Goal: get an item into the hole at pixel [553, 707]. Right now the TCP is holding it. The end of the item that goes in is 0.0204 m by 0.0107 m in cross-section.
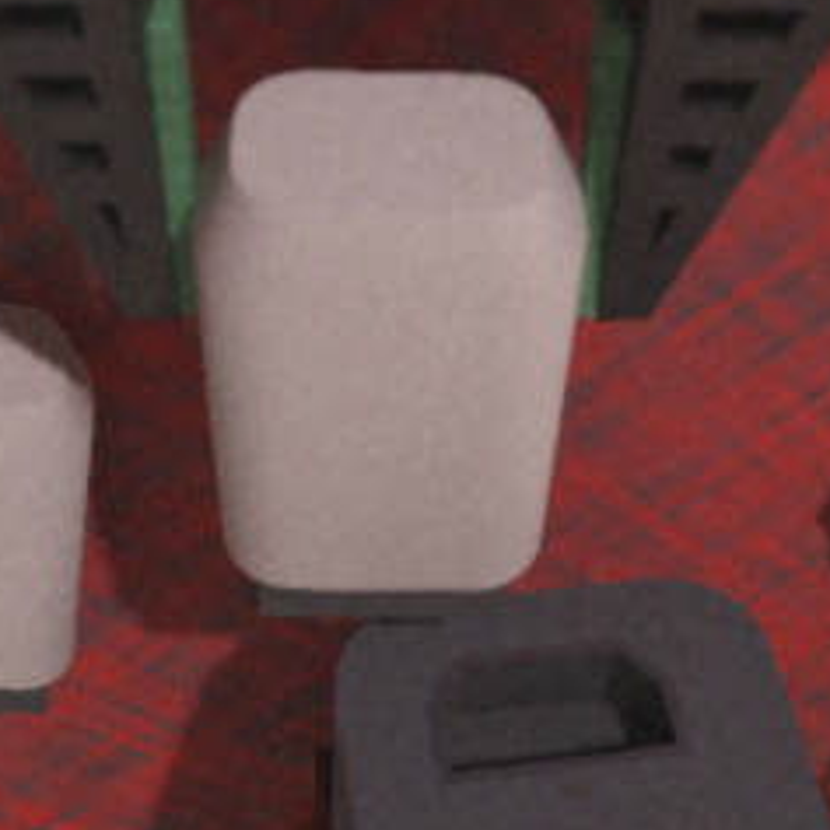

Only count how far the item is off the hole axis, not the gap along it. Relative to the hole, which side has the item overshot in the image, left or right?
Left
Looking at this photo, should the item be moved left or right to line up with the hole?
It should be moved right.
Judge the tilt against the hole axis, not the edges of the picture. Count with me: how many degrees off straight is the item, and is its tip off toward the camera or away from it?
5 degrees, away from the camera.
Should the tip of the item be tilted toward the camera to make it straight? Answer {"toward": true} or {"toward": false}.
{"toward": true}
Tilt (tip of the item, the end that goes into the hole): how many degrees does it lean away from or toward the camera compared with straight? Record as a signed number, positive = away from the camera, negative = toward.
5°
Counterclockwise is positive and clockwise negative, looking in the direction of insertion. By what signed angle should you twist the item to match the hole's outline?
+8°
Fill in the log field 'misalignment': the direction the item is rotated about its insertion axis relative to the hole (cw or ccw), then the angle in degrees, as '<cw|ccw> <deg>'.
cw 8
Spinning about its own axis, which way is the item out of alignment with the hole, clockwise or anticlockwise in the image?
It's out clockwise.
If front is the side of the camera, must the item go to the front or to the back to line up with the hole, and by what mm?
To the front, 4.7 mm.
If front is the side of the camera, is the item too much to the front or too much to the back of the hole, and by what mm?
Too much to the back, 4.7 mm.
